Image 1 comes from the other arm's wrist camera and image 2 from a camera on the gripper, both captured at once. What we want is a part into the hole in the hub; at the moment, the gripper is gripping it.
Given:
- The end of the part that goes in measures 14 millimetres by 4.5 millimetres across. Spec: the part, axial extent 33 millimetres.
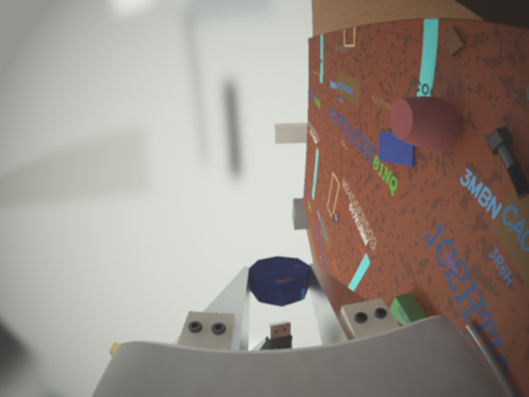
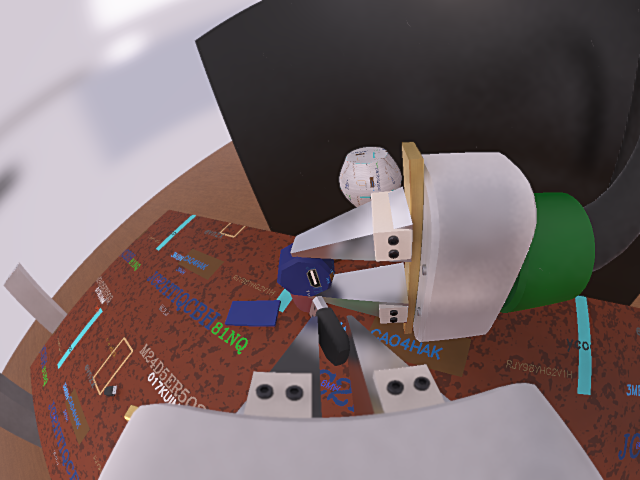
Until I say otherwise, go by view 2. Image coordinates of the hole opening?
[313, 278]
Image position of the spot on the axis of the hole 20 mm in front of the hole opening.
[313, 307]
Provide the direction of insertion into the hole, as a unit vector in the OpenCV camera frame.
[-0.02, -0.63, 0.78]
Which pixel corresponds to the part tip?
[314, 306]
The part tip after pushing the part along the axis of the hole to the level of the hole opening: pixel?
[314, 278]
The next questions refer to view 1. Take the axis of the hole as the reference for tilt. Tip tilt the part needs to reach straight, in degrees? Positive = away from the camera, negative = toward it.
-21°
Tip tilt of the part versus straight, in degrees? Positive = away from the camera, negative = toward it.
+21°
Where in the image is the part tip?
[278, 323]
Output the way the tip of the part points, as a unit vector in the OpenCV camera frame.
[-0.01, -0.97, 0.24]
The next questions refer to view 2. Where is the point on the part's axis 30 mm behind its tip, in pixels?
[339, 352]
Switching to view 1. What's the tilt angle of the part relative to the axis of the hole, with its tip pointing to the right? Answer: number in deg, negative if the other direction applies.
0
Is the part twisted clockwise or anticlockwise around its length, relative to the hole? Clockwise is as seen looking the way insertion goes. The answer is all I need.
clockwise
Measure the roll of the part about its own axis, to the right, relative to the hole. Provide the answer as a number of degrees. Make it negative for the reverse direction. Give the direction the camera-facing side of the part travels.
25
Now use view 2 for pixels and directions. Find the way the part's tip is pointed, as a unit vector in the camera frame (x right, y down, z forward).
[-0.37, -0.51, 0.78]
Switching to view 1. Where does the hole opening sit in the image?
[279, 296]
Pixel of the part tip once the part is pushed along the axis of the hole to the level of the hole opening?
[278, 297]
